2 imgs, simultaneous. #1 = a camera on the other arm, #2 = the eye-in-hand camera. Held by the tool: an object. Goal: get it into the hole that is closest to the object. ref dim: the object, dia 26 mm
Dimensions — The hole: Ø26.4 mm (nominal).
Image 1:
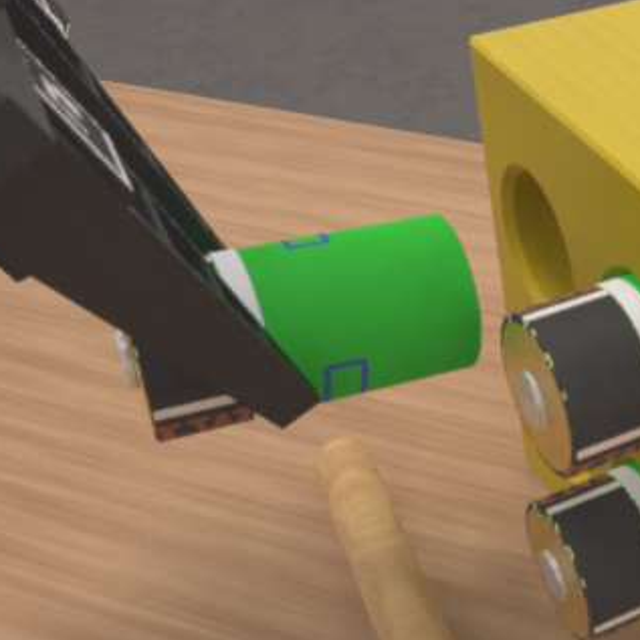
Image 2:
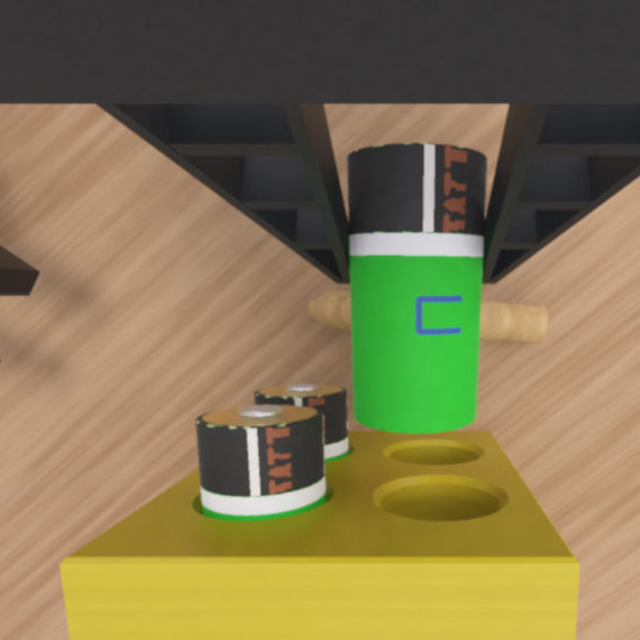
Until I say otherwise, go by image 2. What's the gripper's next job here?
Tilt the object's rear end 5.8° away from the viewer, pivoting on its tip. Shift the object 6 mm to the right. Then push it straight in.
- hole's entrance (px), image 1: (536, 247)
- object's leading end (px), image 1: (453, 290)
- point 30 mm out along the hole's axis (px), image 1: (372, 297)
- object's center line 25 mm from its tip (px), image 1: (302, 322)
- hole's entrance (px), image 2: (440, 495)
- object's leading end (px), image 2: (414, 415)
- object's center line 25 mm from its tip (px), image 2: (415, 295)
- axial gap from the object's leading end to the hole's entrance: 18 mm
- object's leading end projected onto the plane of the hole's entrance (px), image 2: (414, 495)
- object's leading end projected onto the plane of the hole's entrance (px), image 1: (550, 260)
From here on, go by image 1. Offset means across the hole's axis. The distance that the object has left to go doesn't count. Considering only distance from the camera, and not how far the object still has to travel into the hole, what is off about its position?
It is too close to the camera
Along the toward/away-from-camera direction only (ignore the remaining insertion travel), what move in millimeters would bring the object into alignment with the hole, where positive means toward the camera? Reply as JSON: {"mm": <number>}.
{"mm": -5}
